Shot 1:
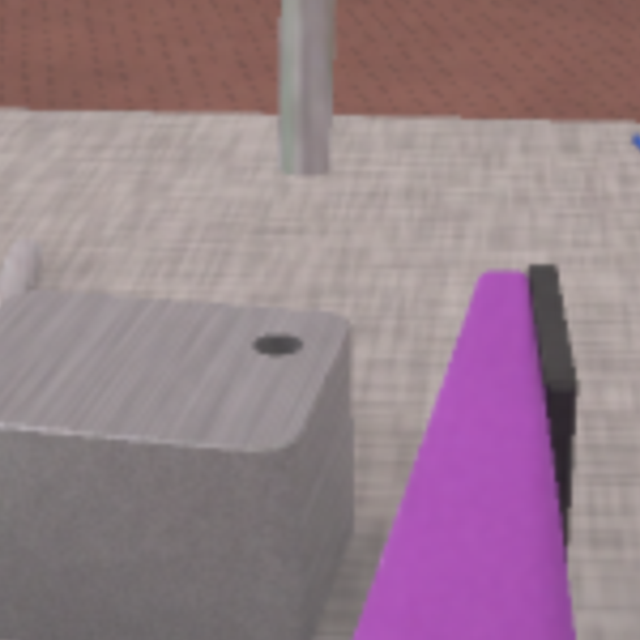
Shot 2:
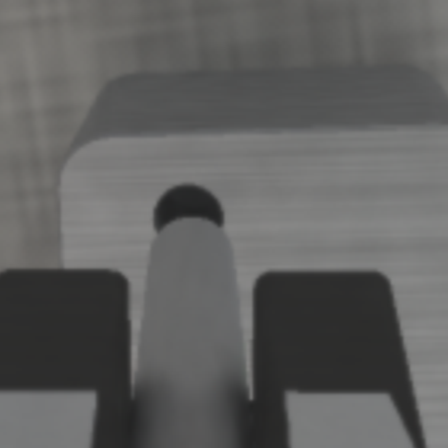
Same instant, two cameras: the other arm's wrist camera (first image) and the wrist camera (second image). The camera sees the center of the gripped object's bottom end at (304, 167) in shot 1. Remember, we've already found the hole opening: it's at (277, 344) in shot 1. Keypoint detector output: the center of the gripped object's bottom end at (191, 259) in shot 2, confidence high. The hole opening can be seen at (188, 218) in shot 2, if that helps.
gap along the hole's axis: 31.5 mm
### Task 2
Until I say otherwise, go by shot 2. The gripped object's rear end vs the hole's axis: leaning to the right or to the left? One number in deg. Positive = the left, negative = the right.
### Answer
-1.8
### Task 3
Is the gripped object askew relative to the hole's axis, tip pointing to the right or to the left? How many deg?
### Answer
1.8° left
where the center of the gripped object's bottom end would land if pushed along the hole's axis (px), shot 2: (201, 175)
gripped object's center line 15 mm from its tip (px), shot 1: (306, 75)
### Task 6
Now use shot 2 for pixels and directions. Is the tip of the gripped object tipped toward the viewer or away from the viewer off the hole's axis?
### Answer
away
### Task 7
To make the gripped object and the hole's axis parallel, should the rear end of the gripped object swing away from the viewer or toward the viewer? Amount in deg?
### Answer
3.0° away
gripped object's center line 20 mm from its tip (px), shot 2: (191, 325)
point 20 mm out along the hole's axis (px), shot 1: (275, 230)
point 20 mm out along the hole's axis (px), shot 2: (180, 273)
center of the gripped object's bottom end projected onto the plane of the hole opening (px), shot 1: (307, 351)
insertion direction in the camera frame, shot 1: [0.00, 0.94, 0.33]
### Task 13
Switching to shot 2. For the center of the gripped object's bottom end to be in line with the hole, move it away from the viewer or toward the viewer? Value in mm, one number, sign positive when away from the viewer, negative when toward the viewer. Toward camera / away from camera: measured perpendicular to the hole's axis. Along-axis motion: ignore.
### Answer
+5.5
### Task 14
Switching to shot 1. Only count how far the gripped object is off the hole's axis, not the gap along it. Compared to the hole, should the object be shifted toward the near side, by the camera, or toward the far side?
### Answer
Toward the far side, 3.0 mm.
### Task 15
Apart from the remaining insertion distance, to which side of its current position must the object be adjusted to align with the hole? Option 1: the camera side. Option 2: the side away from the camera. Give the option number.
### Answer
2
